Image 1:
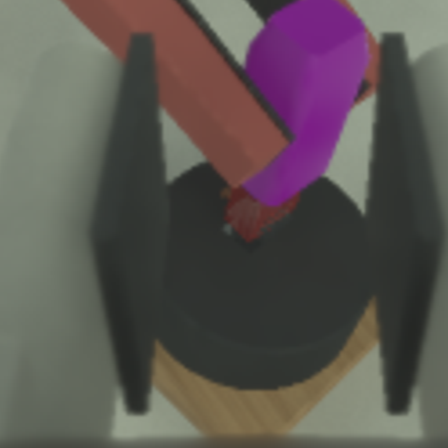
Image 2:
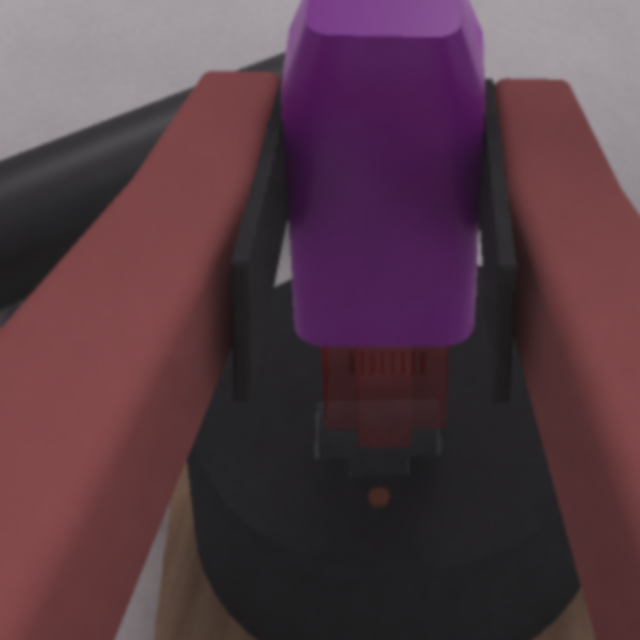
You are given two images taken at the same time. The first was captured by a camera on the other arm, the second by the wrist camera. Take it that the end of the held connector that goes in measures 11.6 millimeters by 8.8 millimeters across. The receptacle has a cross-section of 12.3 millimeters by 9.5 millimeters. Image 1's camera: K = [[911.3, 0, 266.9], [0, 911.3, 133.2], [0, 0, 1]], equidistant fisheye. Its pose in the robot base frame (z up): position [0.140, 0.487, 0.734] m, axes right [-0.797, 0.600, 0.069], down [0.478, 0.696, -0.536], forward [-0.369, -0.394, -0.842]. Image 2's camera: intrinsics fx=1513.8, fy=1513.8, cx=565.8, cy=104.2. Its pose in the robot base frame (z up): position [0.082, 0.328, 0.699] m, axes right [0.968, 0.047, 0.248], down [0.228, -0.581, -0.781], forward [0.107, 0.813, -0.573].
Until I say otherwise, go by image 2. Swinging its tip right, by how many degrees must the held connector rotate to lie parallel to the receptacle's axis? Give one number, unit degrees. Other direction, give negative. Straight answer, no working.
-0.5

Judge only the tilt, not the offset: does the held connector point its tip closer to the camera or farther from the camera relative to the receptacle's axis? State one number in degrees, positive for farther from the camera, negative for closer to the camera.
+0.7

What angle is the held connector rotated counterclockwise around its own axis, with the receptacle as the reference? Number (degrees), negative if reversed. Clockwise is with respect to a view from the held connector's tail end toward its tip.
-2.2

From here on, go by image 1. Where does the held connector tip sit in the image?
(259, 214)

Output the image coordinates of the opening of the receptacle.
(258, 223)

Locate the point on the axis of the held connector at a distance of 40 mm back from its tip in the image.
(306, 61)

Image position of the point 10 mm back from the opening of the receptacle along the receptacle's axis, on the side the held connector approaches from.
(268, 191)

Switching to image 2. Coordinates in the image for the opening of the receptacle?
(378, 428)

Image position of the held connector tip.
(386, 404)

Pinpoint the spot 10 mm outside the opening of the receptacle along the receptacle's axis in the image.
(378, 358)

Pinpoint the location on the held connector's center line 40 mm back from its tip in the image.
(385, 80)

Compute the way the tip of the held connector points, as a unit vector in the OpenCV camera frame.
[-0.07, 0.79, 0.62]

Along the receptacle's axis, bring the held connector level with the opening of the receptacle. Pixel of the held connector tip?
(386, 427)

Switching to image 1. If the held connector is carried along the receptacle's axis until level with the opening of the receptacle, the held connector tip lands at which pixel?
(255, 225)

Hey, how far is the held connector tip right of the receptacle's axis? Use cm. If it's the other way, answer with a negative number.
-0.04
